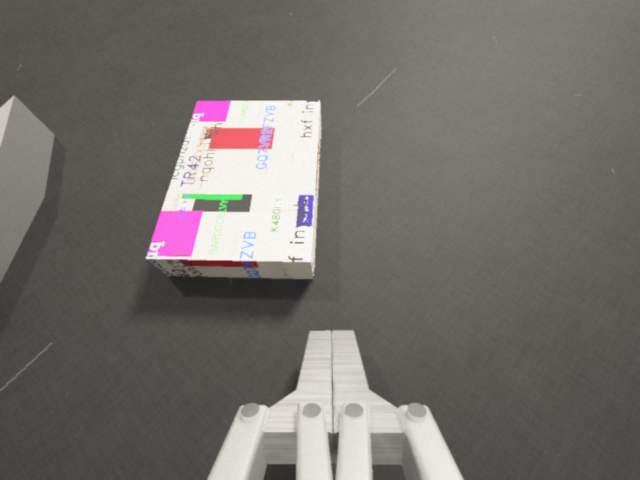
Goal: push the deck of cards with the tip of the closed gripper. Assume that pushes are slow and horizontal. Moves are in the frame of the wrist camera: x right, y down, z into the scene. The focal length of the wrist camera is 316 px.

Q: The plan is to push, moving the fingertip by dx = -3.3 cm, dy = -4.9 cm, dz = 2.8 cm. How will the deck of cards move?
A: It slides along with almost no turn.

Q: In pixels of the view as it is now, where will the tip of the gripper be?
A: (257, 215)
